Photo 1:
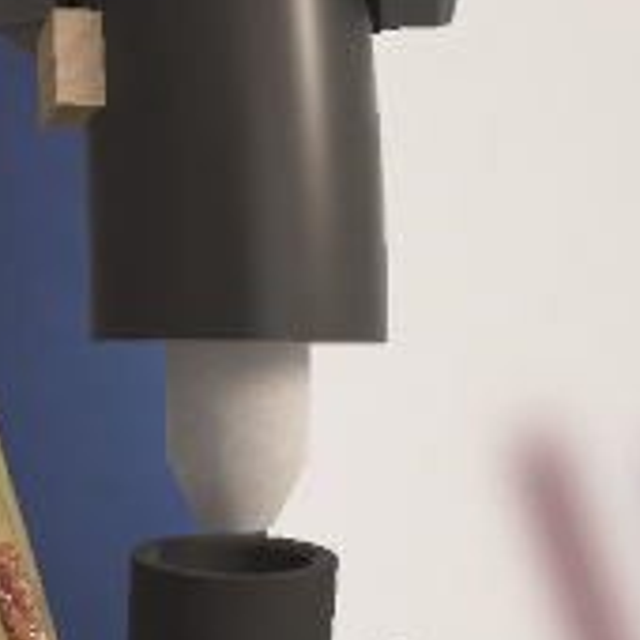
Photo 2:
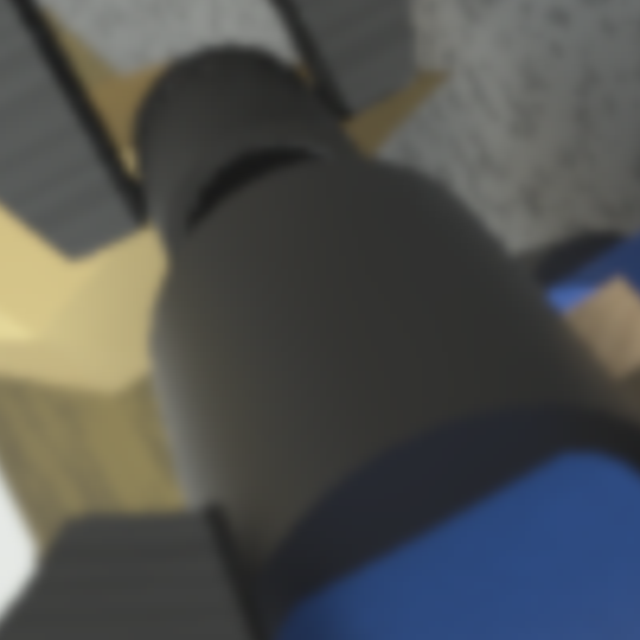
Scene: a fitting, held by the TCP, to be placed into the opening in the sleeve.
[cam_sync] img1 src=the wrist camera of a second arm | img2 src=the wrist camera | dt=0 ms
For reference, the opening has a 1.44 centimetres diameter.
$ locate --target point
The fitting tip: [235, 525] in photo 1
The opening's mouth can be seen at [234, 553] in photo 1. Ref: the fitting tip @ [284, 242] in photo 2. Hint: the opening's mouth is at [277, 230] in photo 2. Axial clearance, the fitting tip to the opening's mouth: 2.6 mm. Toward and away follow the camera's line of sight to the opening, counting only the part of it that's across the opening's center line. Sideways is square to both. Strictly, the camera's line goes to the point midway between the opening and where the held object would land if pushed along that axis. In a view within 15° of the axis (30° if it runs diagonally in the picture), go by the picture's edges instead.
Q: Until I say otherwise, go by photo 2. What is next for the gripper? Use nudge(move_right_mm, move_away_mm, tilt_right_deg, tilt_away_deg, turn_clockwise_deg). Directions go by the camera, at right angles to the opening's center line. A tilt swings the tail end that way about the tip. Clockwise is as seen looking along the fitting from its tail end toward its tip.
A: nudge(0.0, 0.0, 0, 0, 0)
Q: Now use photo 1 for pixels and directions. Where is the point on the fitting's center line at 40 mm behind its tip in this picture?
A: [228, 81]
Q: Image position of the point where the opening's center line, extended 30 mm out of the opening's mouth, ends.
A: [236, 216]
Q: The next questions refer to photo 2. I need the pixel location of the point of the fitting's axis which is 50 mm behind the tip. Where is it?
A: [476, 610]
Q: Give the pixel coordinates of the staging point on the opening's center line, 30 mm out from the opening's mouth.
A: [371, 406]
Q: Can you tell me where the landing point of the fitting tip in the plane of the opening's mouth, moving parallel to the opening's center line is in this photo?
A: [277, 230]
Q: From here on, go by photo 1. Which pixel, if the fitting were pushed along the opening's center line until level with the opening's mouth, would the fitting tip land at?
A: [234, 553]
